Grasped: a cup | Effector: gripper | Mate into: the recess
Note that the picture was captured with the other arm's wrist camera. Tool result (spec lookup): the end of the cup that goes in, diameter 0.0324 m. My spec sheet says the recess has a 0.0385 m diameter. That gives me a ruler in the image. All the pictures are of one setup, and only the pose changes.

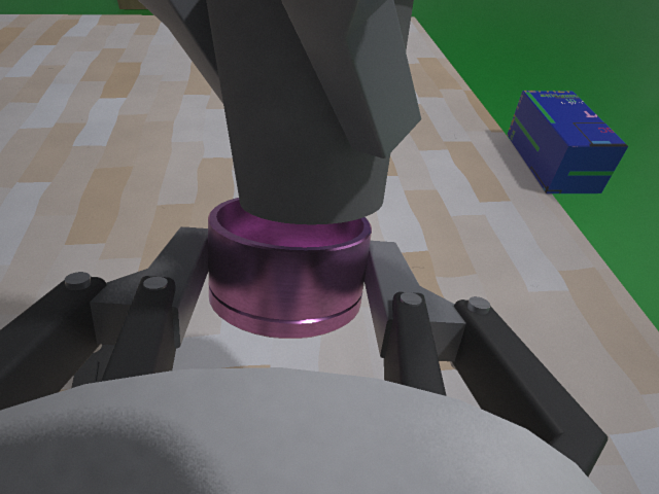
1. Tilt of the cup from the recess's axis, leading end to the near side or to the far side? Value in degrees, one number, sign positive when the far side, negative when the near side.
1.1

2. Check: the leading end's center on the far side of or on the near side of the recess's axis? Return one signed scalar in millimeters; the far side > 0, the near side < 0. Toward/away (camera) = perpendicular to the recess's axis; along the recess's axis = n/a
-14

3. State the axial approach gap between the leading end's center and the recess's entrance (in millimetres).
10 mm

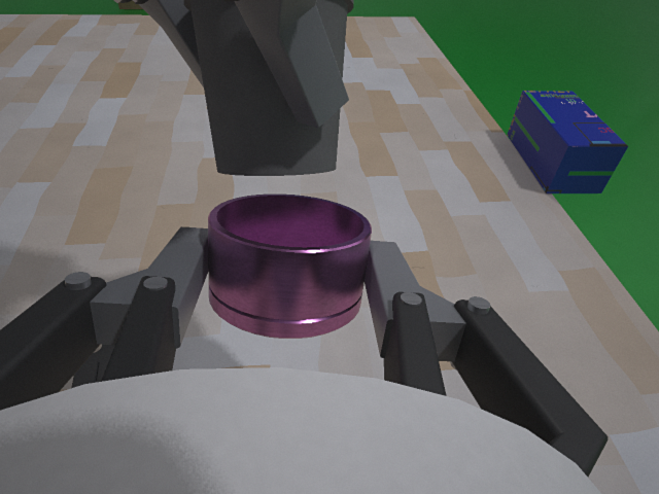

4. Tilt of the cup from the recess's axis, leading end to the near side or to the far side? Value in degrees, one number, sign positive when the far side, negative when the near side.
-8.4

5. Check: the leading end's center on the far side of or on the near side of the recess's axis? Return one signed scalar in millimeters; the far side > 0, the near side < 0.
11

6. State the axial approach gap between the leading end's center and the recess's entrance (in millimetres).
10 mm
